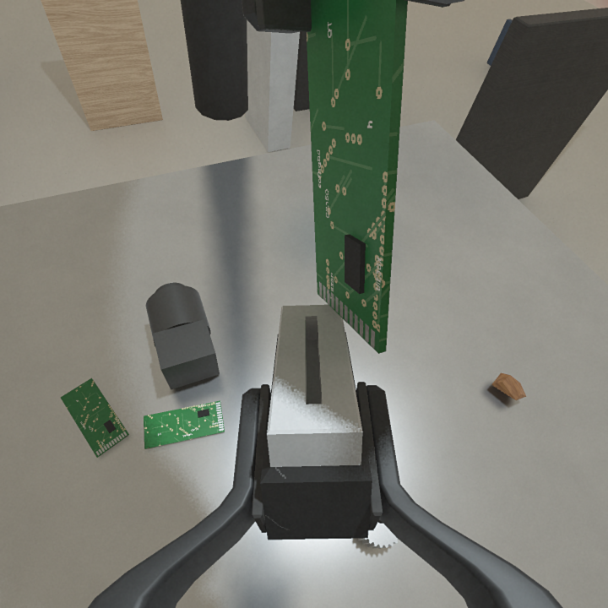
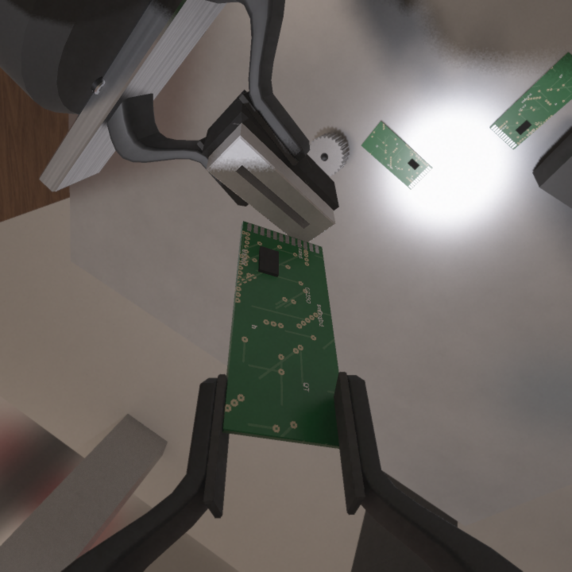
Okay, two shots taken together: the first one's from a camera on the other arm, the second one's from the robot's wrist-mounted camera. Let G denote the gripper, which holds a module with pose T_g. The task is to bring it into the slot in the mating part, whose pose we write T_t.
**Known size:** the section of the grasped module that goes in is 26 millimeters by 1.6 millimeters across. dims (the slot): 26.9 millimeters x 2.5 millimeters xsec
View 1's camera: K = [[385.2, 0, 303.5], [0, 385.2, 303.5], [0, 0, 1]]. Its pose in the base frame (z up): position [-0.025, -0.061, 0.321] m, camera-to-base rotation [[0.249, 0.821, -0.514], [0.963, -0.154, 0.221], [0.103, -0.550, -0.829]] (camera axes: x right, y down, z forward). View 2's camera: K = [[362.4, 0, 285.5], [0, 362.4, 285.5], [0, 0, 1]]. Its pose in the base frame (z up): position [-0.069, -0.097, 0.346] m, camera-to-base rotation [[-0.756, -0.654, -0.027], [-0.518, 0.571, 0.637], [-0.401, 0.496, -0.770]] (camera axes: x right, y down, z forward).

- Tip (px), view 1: (347, 319)
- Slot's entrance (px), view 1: (312, 352)
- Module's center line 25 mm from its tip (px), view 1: (347, 197)
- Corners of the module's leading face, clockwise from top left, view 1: (317, 294), (323, 293), (386, 352), (378, 354)
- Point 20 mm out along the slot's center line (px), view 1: (309, 247)
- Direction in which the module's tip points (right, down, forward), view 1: [0.05, 0.87, 0.49]
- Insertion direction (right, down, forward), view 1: [0.03, 0.88, 0.47]
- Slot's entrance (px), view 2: (275, 199)
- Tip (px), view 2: (283, 235)
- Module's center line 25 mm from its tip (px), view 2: (284, 297)
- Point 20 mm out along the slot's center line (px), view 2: (275, 249)
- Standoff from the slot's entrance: 0 mm
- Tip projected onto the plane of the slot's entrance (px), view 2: (283, 234)
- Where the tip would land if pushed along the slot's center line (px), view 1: (347, 321)

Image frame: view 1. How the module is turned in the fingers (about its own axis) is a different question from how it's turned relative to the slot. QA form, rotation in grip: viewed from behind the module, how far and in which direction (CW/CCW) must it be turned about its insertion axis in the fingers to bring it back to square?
24° CCW

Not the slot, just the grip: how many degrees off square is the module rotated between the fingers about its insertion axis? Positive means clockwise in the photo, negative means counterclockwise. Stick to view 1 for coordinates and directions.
24°

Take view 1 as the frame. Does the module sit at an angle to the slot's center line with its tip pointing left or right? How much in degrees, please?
Right, 1 deg

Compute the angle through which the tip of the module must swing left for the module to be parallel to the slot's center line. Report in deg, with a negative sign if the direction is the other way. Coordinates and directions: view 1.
+1

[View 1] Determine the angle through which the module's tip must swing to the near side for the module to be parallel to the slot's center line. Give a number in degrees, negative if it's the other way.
+2

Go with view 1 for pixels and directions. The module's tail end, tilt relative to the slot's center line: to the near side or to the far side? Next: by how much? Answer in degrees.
Near side, 2 deg

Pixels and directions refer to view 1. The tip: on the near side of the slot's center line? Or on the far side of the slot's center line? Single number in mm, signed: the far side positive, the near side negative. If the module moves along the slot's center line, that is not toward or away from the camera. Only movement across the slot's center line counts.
+11

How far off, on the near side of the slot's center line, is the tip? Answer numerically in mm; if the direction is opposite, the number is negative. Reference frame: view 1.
-11

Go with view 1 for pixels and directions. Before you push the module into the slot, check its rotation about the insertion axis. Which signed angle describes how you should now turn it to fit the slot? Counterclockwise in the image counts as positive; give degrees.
-23°

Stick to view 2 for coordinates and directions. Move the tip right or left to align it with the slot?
Left

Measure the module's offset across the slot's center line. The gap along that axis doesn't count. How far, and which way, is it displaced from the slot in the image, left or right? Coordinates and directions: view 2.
2 mm right
